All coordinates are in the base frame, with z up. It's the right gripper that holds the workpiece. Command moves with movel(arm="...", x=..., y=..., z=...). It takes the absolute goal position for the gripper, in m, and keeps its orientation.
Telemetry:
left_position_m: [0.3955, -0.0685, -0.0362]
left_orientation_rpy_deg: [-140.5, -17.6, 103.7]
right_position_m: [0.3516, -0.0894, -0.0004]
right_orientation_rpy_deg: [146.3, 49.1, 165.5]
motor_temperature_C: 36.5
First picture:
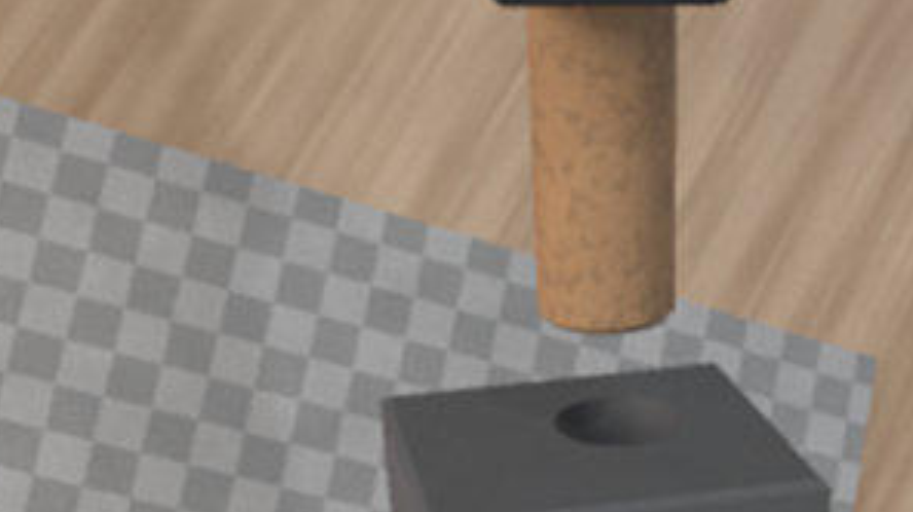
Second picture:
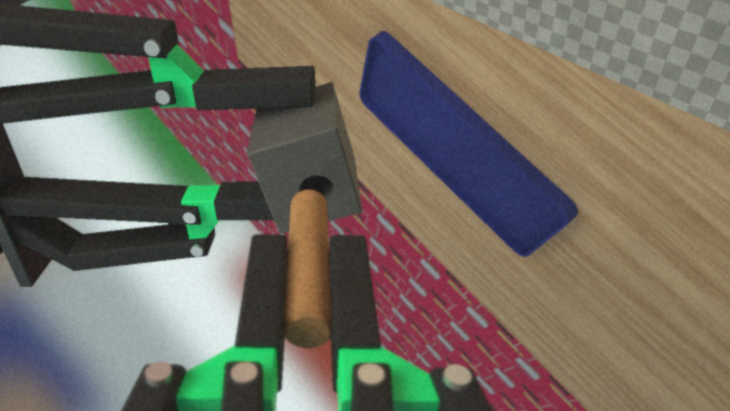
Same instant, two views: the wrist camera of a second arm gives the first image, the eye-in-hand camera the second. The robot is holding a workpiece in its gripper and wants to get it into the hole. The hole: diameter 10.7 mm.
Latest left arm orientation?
[-140.5, -17.6, 103.7]
